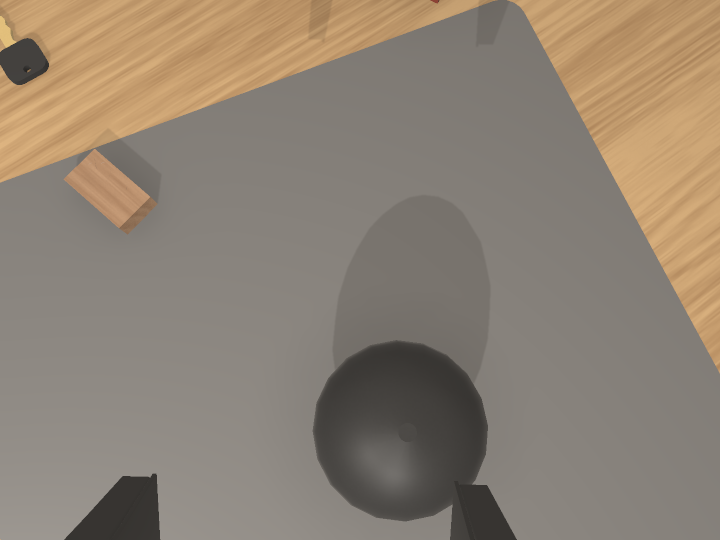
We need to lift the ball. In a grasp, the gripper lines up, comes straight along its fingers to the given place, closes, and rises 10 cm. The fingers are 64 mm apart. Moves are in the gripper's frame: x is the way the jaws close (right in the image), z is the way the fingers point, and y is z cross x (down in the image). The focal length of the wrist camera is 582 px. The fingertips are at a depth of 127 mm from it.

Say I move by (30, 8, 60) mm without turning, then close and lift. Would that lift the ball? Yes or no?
No

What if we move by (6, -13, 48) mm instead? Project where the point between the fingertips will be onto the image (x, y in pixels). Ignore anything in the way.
(342, 373)

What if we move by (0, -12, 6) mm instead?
(308, 447)

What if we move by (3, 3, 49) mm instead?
(330, 420)

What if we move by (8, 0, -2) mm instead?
(342, 516)

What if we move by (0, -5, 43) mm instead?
(319, 403)

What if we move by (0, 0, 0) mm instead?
(305, 511)

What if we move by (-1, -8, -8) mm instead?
(297, 499)

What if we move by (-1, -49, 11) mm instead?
(307, 281)
